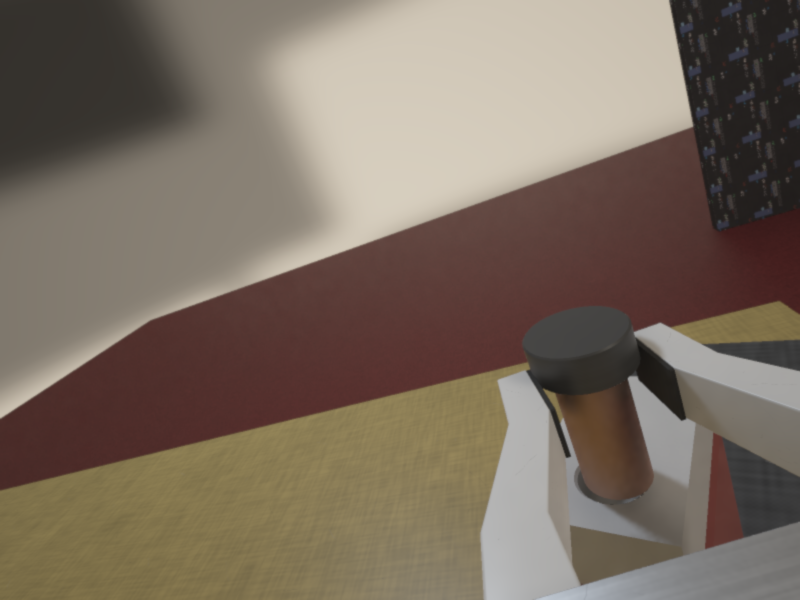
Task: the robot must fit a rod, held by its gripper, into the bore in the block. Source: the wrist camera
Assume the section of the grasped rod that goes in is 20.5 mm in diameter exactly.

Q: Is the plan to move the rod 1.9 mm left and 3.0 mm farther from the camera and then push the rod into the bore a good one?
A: Yes. It's already straight, so go ahead.
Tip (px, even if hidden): [618, 479]
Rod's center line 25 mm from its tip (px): [599, 415]
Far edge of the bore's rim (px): [604, 453]
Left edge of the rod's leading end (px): [591, 483]
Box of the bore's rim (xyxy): [577, 453, 648, 502]
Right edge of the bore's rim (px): [647, 471]
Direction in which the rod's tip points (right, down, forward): [0.37, 0.88, 0.29]
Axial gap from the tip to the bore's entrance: 1.2 mm
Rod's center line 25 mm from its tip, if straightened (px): [599, 415]
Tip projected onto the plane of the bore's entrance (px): [619, 482]
